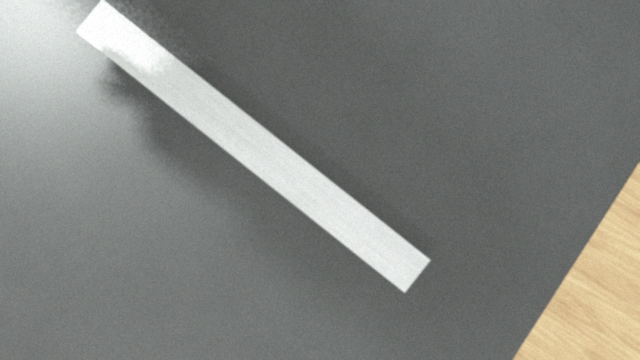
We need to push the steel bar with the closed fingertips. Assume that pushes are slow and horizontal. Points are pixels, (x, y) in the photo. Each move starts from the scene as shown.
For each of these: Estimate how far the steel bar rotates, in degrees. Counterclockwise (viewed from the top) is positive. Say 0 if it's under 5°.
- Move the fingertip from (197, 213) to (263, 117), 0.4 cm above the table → -11
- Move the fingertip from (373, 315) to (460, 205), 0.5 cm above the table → 22
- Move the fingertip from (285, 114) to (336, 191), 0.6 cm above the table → 0
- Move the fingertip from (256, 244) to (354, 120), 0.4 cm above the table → 28
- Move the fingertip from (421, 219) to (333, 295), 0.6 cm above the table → -21
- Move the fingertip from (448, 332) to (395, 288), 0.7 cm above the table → 0
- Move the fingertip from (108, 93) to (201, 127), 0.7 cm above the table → 0
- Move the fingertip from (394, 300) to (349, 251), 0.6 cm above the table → 0
